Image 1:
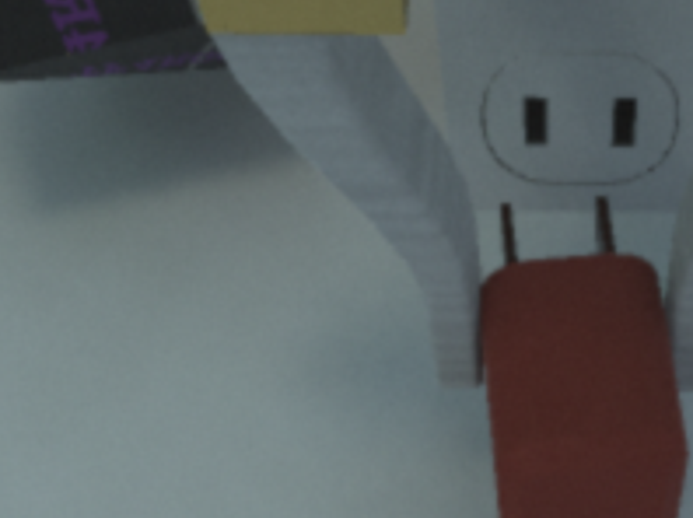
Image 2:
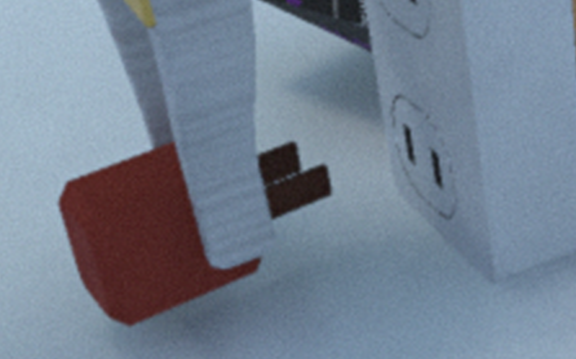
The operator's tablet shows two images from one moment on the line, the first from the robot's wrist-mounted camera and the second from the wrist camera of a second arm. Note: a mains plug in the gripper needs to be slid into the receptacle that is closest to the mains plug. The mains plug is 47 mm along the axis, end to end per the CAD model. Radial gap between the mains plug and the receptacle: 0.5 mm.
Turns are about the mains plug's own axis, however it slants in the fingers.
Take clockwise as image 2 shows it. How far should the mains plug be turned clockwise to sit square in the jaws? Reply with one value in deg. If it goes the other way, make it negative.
0
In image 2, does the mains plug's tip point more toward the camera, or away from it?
away
